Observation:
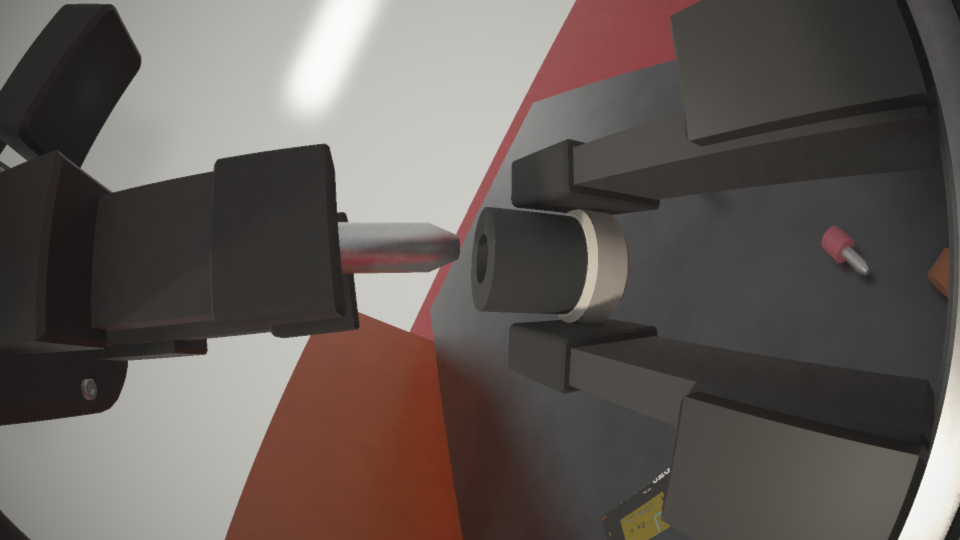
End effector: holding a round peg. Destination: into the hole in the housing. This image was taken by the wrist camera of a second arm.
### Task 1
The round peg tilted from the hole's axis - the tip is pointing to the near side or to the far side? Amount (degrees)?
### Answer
Far side, 4.2°
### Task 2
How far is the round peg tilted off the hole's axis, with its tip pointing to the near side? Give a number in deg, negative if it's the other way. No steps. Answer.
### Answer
-4.2
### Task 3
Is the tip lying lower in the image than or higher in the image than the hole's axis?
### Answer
Higher
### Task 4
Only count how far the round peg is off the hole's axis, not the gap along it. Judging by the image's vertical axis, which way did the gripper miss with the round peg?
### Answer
Up
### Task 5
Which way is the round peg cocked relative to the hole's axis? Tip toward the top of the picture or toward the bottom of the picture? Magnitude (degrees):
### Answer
Up, 4.3°
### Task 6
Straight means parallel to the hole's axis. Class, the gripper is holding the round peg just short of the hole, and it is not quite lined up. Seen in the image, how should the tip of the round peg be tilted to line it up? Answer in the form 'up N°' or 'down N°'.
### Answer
down 4.3°
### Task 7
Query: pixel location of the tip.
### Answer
(457, 247)
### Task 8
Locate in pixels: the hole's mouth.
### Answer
(481, 258)
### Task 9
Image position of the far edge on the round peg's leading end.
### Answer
(454, 247)
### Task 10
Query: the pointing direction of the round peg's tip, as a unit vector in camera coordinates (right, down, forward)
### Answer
[0.96, -0.01, 0.28]
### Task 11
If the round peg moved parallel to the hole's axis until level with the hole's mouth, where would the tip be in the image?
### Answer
(481, 249)
